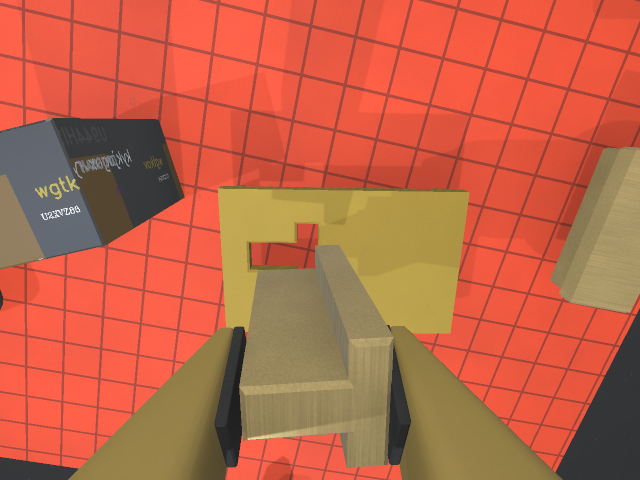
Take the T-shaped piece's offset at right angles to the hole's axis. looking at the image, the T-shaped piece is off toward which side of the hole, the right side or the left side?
the right side
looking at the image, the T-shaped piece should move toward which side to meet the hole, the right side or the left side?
the left side
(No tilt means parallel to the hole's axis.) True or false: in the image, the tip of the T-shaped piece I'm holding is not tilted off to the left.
False
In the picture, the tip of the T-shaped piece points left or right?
left
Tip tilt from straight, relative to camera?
4° away from the camera.
